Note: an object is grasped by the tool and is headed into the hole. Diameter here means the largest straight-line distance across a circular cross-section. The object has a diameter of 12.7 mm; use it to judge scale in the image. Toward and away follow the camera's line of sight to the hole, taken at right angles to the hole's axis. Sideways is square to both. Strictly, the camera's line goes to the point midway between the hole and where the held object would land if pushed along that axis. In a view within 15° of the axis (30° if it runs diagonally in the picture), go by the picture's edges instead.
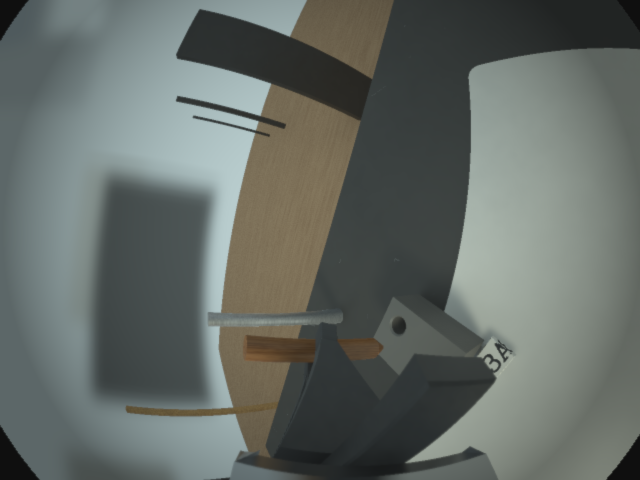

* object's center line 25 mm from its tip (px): (347, 349)
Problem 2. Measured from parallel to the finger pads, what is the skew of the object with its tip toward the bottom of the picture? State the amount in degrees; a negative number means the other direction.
1
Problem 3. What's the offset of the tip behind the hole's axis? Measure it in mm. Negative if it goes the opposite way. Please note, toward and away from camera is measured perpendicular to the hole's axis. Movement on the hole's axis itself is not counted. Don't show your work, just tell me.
-5
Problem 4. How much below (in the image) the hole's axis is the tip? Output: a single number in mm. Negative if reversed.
12
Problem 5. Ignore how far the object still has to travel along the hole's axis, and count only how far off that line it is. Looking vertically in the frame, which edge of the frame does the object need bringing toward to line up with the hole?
The top edge
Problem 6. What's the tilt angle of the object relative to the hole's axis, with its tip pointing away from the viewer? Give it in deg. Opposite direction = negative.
-5
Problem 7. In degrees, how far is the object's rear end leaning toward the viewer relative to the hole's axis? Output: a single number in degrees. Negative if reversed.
-5
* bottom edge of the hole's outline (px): (399, 334)
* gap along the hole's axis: 25 mm
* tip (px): (382, 347)
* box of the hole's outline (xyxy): [390, 316, 404, 334]
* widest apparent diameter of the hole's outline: 18 px
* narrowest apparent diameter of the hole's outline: 14 px
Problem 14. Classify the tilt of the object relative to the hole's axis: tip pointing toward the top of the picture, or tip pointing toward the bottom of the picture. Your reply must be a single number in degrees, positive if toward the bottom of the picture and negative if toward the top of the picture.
8
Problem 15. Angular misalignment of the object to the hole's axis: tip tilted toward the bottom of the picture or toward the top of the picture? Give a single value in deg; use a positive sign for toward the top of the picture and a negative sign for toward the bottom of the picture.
-8
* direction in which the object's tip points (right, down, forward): [0.90, 0.20, 0.39]
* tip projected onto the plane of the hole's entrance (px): (406, 339)
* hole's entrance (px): (397, 325)
